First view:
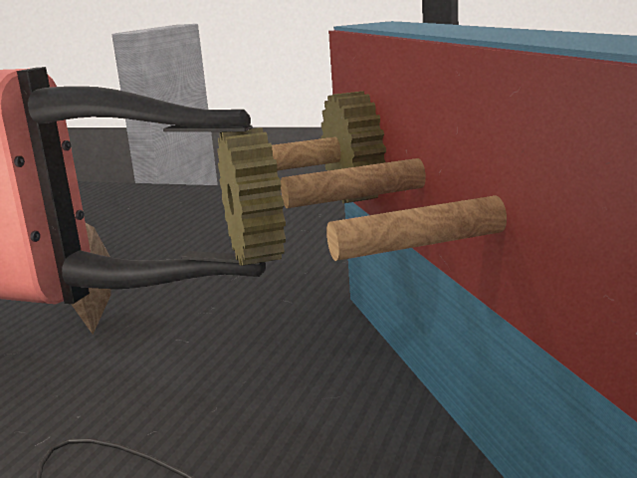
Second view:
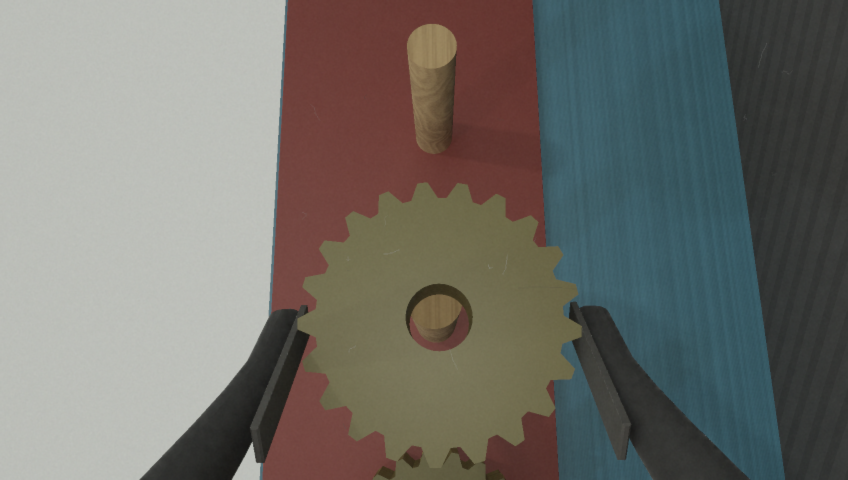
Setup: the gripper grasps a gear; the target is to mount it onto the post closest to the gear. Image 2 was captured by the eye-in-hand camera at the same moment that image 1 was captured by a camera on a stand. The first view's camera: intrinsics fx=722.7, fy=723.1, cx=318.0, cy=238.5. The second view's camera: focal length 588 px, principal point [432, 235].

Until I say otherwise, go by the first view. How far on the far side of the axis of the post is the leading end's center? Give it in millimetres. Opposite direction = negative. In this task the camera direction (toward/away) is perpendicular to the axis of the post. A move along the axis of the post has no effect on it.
6
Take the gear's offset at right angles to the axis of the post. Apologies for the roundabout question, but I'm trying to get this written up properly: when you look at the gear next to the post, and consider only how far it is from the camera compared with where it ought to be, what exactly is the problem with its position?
It's too far from the camera
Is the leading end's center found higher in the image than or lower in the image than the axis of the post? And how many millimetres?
1 mm higher
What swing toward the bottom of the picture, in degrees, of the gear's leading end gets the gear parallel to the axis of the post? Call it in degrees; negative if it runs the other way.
0
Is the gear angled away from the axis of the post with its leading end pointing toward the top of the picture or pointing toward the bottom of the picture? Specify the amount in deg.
0°
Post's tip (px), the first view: [284, 192]
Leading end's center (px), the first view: [268, 193]
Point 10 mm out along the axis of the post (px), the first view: [260, 196]
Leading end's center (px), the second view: [439, 323]
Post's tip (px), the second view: [434, 301]
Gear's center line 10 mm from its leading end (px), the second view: [439, 319]
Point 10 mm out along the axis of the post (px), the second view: [434, 295]
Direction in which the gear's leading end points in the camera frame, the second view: [0.01, 0.23, 0.97]
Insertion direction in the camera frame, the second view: [0.01, 0.23, 0.97]
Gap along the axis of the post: 5 mm
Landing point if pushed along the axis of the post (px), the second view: [439, 325]
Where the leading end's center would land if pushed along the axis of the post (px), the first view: [281, 192]
